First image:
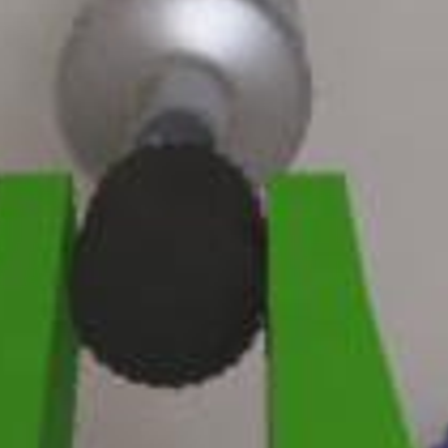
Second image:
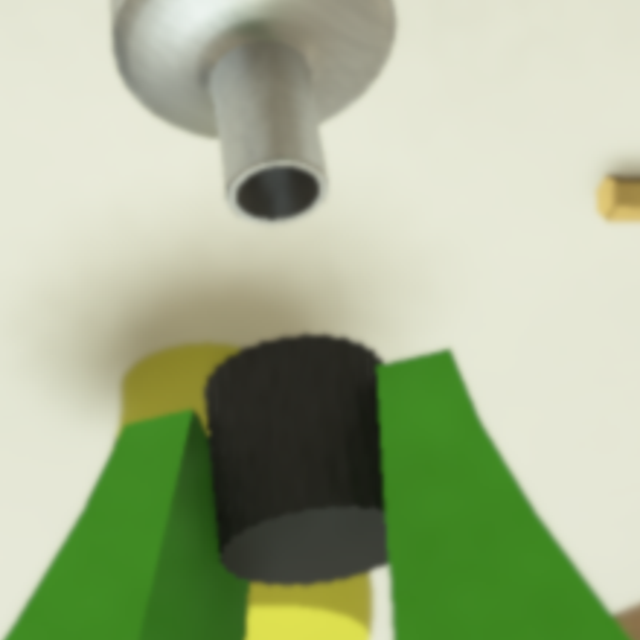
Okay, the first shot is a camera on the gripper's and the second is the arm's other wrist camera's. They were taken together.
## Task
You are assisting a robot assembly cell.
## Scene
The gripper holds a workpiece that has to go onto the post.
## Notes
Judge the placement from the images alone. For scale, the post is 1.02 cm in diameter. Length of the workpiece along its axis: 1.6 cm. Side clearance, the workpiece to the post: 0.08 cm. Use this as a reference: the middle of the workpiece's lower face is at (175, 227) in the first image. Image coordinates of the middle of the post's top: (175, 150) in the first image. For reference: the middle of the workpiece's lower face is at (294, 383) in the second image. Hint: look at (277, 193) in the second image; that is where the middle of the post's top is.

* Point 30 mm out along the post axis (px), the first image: (160, 259)
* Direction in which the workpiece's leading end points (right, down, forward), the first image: [0.00, -0.26, 0.97]
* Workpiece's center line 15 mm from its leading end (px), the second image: (317, 541)
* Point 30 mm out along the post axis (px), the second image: (318, 470)
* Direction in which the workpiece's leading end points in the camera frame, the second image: [-0.12, -0.84, 0.52]
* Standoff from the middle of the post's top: 21 mm
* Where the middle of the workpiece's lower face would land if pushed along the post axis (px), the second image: (268, 193)
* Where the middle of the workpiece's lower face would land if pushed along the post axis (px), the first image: (184, 153)

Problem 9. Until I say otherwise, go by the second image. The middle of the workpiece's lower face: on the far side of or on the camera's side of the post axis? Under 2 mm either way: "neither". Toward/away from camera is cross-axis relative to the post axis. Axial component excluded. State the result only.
neither

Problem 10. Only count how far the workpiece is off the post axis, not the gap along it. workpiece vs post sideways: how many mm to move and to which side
1 mm, right

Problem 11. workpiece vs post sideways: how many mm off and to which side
1 mm, left
